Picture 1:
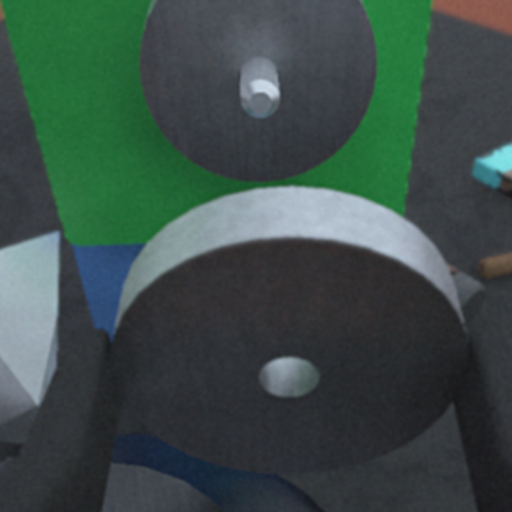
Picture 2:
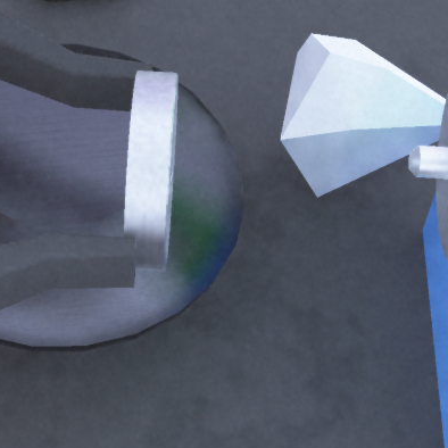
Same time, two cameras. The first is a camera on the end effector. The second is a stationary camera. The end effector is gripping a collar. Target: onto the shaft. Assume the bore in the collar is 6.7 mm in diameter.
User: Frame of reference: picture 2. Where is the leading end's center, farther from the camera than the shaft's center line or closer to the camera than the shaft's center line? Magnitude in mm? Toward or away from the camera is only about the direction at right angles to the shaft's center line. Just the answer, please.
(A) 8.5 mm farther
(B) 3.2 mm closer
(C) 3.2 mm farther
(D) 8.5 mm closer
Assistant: C
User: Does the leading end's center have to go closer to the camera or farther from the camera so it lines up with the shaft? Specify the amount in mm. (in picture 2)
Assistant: Closer, 3.2 mm
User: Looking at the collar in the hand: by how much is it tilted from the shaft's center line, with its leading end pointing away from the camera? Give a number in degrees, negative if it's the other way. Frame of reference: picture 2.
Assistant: -3.5
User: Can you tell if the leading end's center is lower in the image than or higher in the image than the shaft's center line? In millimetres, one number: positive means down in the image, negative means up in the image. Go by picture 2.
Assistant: 5.1
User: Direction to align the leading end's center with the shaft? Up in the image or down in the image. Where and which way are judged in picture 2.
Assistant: Up
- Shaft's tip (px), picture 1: (260, 103)
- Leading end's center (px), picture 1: (288, 327)
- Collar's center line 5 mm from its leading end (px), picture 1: (288, 358)
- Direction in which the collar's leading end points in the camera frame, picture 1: [0.00, -0.76, 0.64]
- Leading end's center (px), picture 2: (171, 172)
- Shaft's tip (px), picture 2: (410, 160)
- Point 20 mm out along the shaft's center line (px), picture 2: (307, 154)
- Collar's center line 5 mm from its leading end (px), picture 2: (146, 170)
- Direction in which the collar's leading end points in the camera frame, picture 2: [0.99, 0.06, -0.09]
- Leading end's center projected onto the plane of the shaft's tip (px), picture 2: (405, 186)
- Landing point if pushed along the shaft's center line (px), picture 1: (273, 136)
